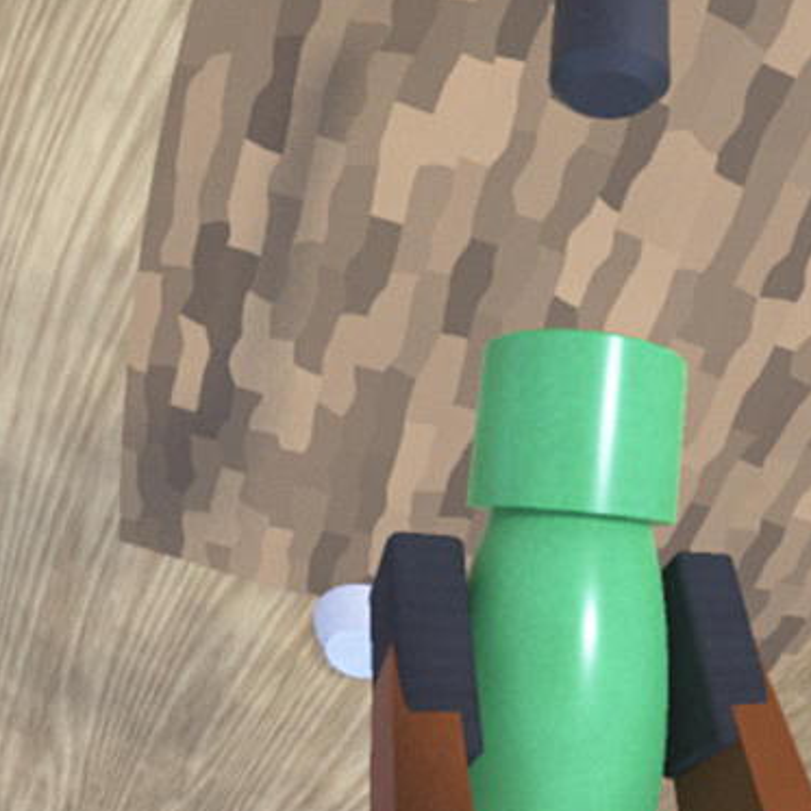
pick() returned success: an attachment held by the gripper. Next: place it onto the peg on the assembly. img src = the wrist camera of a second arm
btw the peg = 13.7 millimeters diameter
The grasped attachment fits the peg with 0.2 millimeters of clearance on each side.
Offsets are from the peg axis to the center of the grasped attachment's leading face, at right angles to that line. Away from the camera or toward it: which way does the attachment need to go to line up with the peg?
away
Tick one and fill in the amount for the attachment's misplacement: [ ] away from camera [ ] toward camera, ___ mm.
Toward camera, 3.3 mm
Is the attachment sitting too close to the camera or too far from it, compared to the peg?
Too close
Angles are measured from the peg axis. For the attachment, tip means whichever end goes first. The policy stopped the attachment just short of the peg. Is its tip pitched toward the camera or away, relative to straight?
Its tip is pitched toward the camera.
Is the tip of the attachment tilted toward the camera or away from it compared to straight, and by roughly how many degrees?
Toward the camera, 2°
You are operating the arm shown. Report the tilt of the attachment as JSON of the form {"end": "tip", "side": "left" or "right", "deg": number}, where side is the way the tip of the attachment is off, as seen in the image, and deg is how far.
{"end": "tip", "side": "right", "deg": 4}
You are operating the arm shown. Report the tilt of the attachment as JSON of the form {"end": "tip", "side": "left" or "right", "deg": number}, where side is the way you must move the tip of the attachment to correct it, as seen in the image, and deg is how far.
{"end": "tip", "side": "left", "deg": 4}
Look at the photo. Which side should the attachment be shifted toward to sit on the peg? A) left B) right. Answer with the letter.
B
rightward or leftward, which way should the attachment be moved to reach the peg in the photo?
rightward
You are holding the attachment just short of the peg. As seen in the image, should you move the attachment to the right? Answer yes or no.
Yes
